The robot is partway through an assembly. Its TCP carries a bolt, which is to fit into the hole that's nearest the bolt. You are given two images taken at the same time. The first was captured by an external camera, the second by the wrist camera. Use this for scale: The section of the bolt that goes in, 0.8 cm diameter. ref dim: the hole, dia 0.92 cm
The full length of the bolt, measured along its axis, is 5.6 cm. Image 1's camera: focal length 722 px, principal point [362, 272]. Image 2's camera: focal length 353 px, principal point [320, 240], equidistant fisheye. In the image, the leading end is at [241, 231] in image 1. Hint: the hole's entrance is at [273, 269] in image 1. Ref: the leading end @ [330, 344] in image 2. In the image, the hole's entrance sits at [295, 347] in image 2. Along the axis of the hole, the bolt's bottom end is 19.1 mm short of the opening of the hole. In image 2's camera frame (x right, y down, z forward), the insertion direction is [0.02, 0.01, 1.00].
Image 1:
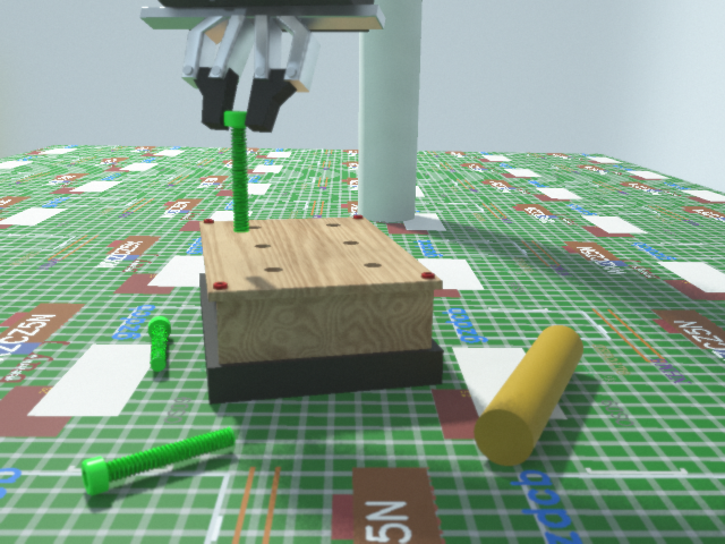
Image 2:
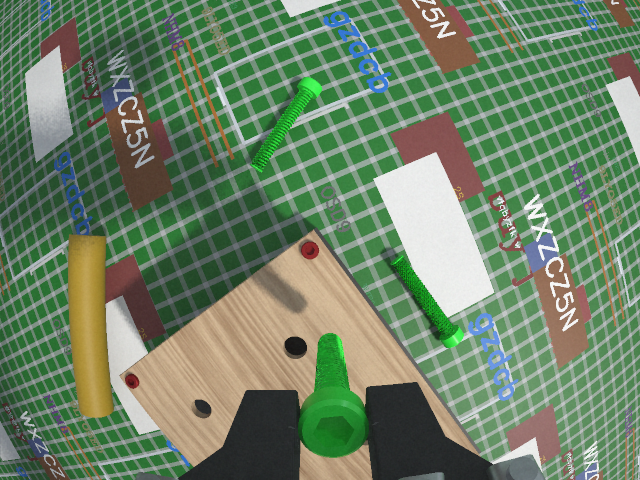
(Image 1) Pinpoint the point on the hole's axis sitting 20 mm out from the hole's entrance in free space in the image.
[273, 229]
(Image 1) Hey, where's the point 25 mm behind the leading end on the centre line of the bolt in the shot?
[240, 178]
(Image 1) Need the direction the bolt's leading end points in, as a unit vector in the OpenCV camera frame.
[-0.02, 0.96, 0.27]
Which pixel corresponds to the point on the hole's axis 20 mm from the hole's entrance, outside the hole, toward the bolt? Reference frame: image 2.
[289, 365]
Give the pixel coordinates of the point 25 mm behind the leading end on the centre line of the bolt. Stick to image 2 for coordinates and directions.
[331, 371]
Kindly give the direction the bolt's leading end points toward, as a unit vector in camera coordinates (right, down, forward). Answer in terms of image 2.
[0.02, 0.01, 1.00]
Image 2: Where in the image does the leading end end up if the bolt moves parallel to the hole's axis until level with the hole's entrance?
[329, 329]
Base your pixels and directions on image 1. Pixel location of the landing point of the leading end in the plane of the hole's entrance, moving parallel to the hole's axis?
[242, 270]
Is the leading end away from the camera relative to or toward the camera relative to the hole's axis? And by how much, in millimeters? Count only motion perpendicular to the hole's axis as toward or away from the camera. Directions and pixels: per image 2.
toward, 9.0 mm
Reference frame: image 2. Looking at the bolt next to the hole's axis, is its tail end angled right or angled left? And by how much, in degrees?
0°
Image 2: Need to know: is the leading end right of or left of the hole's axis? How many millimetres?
right, 11.8 mm
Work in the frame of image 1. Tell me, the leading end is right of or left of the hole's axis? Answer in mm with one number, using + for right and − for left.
-14.8
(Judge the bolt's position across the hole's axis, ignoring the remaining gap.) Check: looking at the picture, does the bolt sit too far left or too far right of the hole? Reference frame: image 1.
Too far left
